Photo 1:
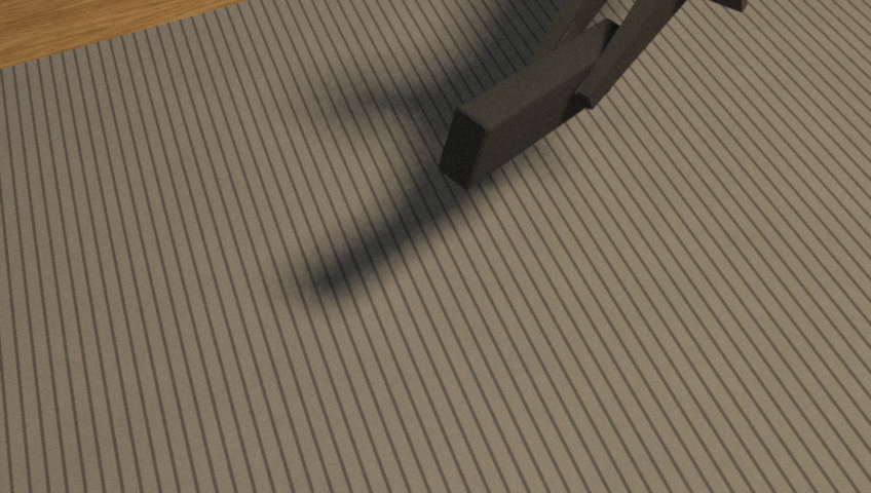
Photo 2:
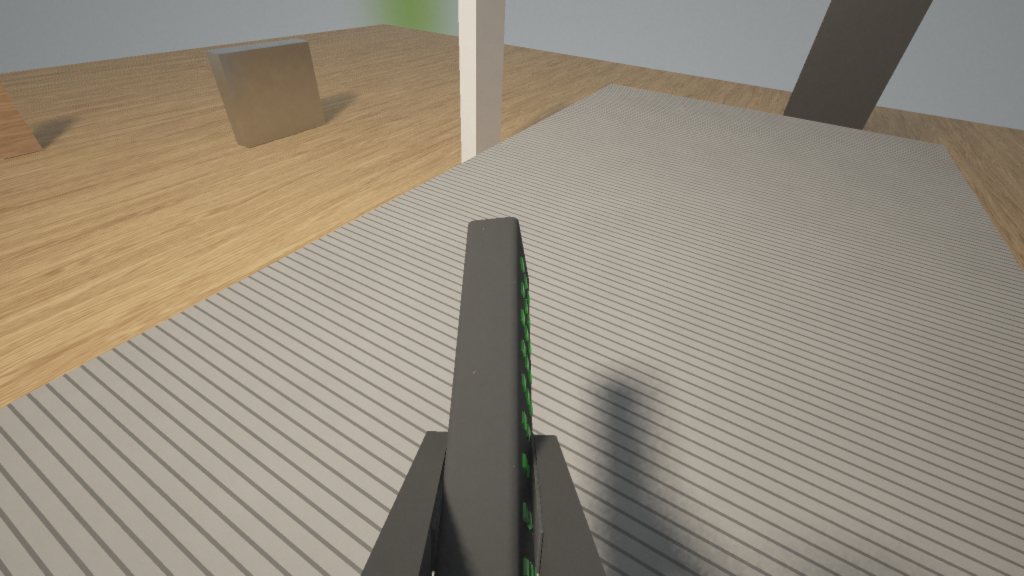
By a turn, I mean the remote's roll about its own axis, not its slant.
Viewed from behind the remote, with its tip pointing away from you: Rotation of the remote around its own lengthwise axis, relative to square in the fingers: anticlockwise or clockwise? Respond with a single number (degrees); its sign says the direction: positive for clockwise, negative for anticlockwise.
-11

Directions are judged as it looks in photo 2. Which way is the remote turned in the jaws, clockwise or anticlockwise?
anticlockwise

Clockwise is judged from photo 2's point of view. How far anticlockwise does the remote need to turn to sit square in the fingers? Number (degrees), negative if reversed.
-11

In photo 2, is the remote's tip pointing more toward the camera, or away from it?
away

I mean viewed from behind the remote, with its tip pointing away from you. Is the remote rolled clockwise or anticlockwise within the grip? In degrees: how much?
anticlockwise, 11 degrees
